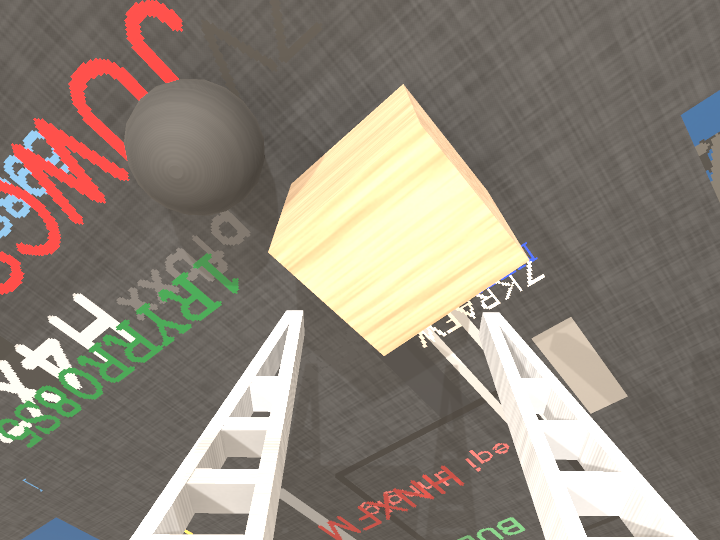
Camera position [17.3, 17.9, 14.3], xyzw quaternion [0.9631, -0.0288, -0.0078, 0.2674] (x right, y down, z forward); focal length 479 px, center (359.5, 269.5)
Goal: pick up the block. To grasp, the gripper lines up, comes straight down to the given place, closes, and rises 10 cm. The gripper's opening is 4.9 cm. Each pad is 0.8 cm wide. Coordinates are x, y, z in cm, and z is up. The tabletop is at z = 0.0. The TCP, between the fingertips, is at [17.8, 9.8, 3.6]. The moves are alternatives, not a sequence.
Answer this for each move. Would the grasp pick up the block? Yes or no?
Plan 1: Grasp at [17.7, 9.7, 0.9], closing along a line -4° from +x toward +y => No
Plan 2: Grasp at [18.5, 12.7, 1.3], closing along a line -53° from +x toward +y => Yes
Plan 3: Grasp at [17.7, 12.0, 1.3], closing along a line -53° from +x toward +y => Yes
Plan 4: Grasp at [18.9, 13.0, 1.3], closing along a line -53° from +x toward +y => Yes
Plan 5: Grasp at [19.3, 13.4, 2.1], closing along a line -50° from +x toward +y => Yes
